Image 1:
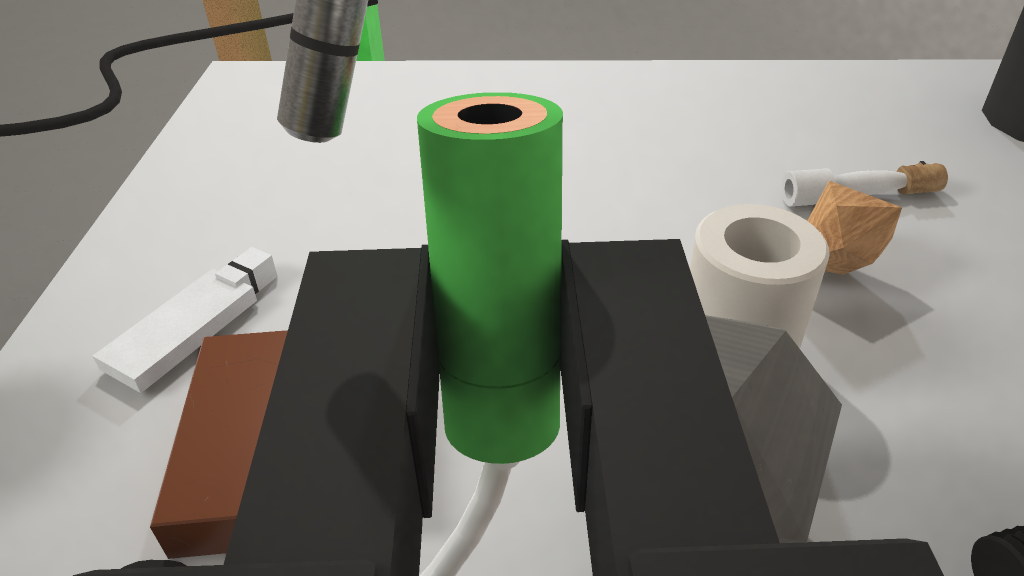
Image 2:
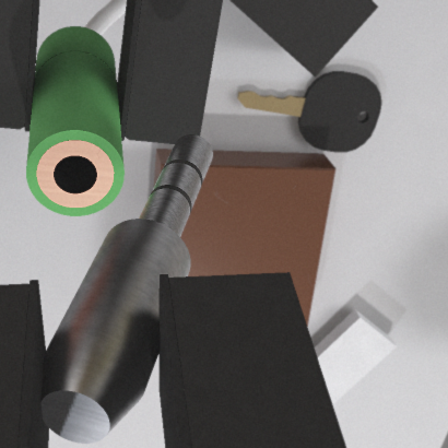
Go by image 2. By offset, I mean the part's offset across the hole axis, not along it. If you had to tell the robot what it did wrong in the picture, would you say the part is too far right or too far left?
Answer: I'd say it's too far right.

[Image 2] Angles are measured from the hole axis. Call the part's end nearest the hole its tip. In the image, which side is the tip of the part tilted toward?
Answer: Right

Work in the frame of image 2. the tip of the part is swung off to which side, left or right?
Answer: right

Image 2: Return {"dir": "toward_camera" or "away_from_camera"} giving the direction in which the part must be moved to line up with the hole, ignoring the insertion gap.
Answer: {"dir": "away_from_camera"}

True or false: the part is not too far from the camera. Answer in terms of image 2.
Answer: True

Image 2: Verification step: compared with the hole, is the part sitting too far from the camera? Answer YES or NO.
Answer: NO
